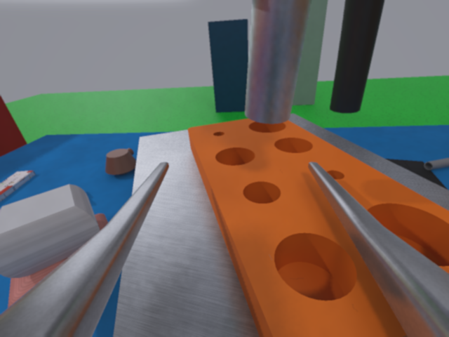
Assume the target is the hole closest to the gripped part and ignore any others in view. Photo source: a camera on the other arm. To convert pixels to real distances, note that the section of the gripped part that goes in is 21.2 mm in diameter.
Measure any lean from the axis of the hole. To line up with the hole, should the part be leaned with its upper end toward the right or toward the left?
Its upper end should be leaned toward the left.
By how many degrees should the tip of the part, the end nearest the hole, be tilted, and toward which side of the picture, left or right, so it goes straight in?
5.3° to the right
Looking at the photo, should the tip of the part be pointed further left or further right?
It should be pointed further right.
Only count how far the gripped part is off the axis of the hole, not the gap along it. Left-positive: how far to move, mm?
2.0 mm
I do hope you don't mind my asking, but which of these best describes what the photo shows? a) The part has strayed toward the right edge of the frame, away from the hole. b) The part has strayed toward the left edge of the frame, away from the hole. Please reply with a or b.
a
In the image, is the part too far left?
No
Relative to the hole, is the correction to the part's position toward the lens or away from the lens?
Away from the lens
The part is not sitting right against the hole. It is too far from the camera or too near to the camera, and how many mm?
Too near to the camera, by 2.5 mm.
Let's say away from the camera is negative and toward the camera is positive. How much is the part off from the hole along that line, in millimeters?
+2.5 mm
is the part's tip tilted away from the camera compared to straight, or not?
yes
